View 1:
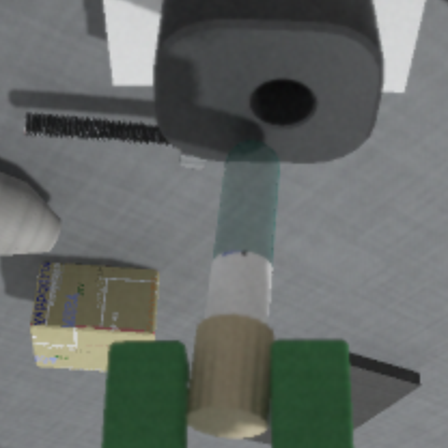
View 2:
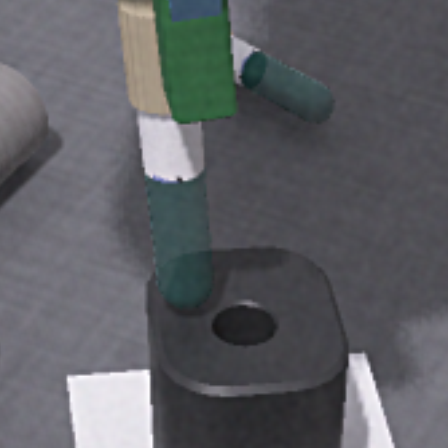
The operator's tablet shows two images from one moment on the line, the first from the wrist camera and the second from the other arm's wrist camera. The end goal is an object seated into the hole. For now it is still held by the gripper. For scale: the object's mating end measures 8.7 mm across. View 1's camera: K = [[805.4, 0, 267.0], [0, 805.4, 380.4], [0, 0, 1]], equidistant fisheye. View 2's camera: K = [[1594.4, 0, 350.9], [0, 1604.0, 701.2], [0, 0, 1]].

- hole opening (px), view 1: (281,104)
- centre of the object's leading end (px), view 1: (254,147)
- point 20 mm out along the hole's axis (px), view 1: (285,201)
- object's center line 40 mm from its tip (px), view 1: (231,372)
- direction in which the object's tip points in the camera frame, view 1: [0.07, -0.90, 0.42]
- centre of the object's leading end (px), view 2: (187,303)
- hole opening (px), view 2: (244,323)
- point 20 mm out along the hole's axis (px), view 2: (245,212)
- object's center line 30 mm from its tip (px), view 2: (169,122)
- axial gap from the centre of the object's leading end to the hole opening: 1.4 mm
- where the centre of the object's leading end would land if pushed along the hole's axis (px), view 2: (187,311)
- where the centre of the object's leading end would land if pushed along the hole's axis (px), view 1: (254,141)
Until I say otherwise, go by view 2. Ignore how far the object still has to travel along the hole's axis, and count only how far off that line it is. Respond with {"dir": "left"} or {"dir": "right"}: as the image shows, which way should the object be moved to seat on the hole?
{"dir": "right"}
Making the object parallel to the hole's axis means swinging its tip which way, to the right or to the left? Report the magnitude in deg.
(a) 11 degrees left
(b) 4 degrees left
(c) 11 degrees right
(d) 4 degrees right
b
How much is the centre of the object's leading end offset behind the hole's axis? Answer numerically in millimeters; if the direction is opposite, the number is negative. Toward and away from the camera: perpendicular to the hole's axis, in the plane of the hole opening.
2.7
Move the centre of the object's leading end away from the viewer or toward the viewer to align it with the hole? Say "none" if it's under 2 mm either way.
toward
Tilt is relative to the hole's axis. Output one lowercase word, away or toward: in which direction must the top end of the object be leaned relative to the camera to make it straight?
toward
